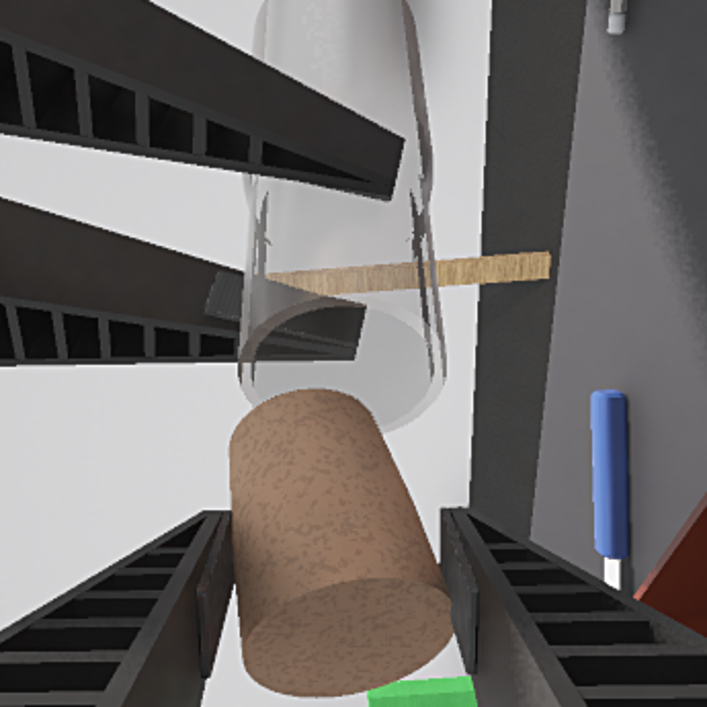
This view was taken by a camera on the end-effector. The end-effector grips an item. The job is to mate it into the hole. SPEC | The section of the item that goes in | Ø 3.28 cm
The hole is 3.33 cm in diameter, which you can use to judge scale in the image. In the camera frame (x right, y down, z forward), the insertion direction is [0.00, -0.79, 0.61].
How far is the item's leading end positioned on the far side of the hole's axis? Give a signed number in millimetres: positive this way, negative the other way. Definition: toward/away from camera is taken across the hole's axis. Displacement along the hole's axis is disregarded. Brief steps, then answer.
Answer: Leading end at (303, 443), hole at (342, 374)
Gap along the axis ≈ 5.1 mm
Pushed straight in, it lands at (303, 423)
Its miss has a component of 48.3 px away from the camera
Scale that way ≈ 3.56 px/mm
Offset = 48.3 / 3.56 = 13.6 mm
Answer: 13.6
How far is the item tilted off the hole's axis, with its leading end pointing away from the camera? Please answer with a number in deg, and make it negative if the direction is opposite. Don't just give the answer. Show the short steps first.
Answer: If it were straight, the item would be seen about 51° from end-on
It's seen about 48° from end-on
Its rear end leans 51 - 48 = 3° towards the camera, so its leading end points away from the camera
Answer: 3
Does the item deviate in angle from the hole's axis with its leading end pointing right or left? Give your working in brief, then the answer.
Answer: Leading end at (303, 443)
30 mm back along its center line: (334, 571)
If it were straight, that would be at (302, 580)
The difference has a component of 32.3 px right
At about 5.9 px/mm, that's 32.3 / 5.9 = 5.5 mm
Its rear end leans asin(5.5 / 30) = 11° that way, so its leading end points left
Answer: left
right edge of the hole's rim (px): (433, 374)
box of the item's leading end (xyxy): [228, 388, 376, 492]
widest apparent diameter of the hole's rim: 183 px
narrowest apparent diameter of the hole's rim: 125 px
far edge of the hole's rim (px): (341, 432)
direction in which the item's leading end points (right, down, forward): [-0.19, -0.73, 0.65]
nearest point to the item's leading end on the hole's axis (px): (342, 395)
